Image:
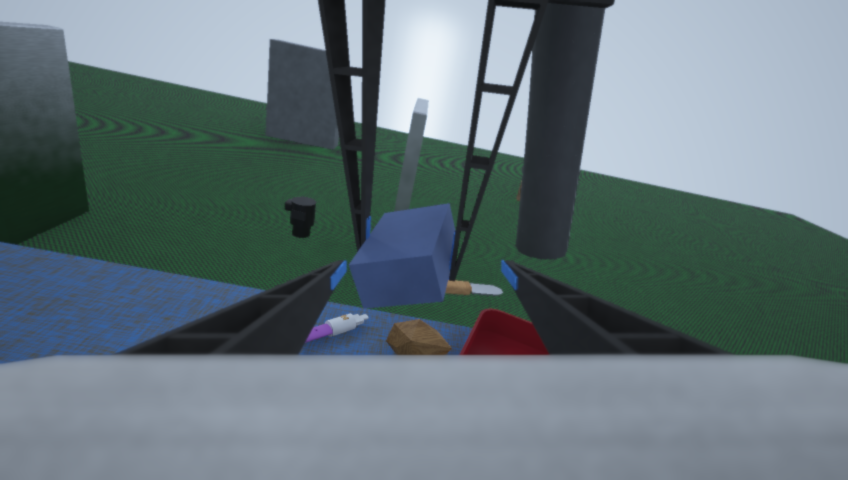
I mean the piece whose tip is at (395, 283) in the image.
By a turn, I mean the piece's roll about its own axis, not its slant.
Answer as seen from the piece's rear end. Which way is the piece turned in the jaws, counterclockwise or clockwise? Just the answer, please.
Clockwise

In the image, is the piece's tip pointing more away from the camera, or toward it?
Toward

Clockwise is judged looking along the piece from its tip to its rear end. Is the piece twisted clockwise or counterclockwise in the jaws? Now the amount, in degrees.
18° counterclockwise
